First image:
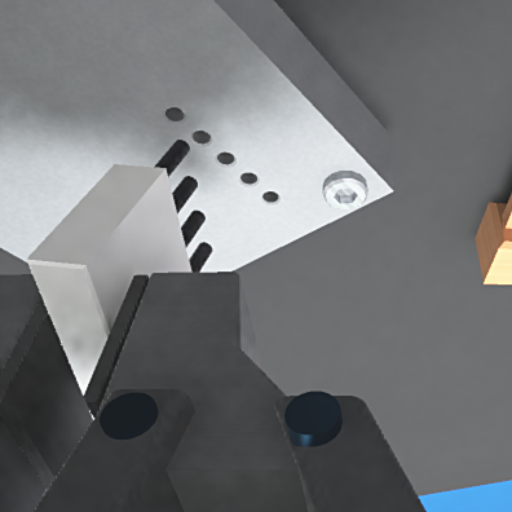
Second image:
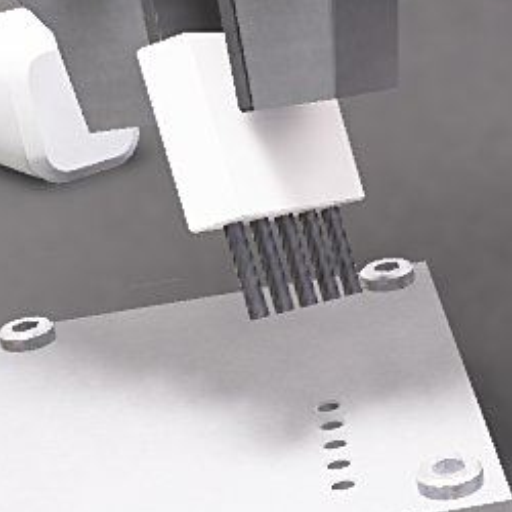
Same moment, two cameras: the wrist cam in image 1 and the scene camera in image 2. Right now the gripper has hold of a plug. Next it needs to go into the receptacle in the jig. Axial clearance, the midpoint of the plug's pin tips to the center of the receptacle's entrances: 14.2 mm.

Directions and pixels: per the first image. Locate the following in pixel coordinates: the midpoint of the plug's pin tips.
(198, 216)
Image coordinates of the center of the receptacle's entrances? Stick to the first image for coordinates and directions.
(225, 159)
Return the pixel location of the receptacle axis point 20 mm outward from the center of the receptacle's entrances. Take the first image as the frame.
(220, 268)
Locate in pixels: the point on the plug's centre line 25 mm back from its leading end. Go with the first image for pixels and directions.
(109, 344)
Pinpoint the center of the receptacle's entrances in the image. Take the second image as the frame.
(334, 442)
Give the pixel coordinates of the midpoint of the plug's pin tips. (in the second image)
(309, 305)
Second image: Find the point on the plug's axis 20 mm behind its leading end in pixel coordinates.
(255, 120)
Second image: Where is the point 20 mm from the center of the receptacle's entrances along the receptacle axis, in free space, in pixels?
(302, 269)
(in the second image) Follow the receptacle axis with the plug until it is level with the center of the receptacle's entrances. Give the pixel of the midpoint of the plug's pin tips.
(331, 425)
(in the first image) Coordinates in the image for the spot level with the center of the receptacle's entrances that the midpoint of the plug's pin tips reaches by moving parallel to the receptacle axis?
(203, 140)
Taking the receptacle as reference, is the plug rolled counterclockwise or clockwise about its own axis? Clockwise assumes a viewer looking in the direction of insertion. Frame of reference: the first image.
Clockwise
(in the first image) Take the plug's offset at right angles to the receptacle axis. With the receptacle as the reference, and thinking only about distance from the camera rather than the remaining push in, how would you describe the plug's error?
Closer to the camera than the target
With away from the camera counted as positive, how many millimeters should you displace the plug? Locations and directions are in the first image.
3.3 mm
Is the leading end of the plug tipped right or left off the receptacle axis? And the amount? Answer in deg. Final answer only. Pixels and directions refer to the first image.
Right, 19°
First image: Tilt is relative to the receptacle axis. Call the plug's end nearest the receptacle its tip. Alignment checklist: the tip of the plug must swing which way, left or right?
left
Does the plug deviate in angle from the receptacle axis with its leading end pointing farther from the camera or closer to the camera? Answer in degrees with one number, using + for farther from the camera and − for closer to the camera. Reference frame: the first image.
11
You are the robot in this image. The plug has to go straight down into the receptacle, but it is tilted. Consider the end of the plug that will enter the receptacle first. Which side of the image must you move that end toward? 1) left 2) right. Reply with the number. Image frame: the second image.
1
